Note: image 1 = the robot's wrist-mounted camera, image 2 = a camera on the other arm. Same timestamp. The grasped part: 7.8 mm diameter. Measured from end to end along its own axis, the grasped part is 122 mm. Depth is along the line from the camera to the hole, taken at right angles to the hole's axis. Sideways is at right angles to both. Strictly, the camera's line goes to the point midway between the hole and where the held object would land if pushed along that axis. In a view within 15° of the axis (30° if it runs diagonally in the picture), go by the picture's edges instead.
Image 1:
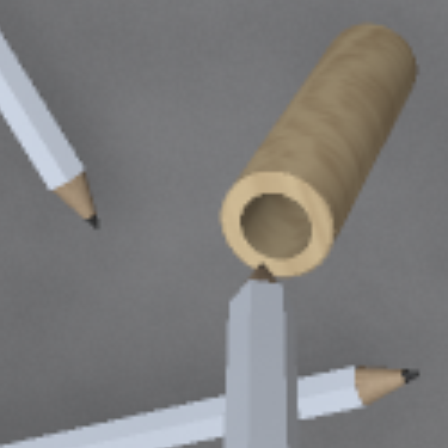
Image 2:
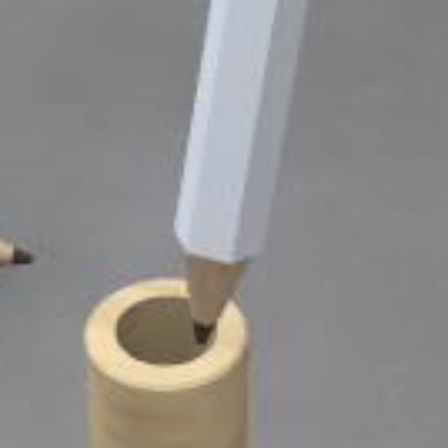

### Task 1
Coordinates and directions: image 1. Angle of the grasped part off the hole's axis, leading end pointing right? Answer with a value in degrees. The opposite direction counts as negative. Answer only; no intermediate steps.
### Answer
-14

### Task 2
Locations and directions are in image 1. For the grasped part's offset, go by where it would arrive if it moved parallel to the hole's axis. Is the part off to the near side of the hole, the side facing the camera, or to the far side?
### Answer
far

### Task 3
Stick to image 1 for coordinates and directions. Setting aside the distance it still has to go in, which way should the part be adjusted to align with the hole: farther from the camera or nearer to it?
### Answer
Nearer

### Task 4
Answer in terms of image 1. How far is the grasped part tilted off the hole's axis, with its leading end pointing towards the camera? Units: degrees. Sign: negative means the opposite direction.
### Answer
-7

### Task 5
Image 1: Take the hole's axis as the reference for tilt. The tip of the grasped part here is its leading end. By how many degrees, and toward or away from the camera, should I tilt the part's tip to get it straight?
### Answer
7 degrees, toward the camera.
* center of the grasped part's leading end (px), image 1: (261, 265)
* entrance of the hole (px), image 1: (276, 226)
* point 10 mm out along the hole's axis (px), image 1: (253, 264)
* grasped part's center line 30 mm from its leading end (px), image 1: (261, 403)
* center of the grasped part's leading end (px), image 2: (200, 343)
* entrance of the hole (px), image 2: (166, 330)
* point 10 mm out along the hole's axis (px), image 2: (164, 244)
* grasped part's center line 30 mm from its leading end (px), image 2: (255, 24)
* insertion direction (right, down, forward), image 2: [0.01, 0.79, 0.61]
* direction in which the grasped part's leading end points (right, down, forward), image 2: [-0.15, 0.90, 0.42]
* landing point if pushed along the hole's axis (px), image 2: (200, 359)
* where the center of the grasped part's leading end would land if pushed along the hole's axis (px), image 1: (265, 258)
